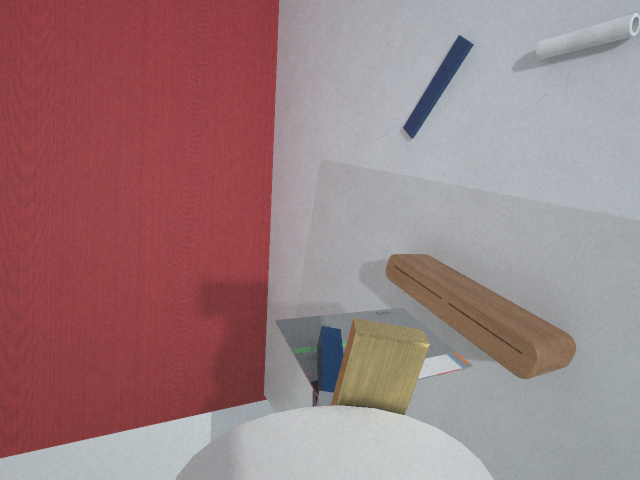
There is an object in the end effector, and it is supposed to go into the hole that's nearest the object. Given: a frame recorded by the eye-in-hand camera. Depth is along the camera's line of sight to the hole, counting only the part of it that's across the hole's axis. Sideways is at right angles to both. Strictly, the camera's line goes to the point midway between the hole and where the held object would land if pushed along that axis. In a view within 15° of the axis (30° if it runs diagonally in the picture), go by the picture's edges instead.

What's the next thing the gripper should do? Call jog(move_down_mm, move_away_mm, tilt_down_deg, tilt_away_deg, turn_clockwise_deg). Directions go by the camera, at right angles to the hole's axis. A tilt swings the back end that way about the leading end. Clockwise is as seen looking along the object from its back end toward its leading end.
jog(-0.2, 0.0, 0, 0, 0)
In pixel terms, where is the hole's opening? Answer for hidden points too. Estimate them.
(481, 325)
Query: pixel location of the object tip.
(433, 333)
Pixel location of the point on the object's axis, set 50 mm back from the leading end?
(361, 345)
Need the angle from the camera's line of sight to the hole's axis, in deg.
37°
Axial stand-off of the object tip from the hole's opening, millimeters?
42.0 mm
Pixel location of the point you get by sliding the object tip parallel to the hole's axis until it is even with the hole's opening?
(481, 326)
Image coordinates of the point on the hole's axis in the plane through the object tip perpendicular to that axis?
(433, 333)
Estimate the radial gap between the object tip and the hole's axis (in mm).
0.2 mm
